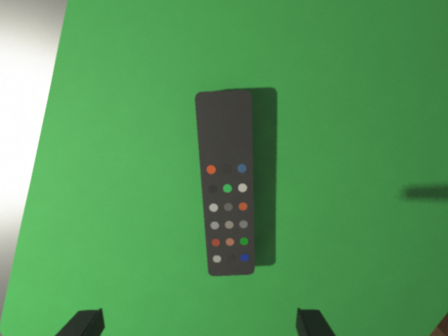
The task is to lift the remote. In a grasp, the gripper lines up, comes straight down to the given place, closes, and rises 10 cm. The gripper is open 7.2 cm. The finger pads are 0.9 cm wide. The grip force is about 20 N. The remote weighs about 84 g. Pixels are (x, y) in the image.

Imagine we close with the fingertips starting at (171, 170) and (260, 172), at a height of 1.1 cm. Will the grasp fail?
No
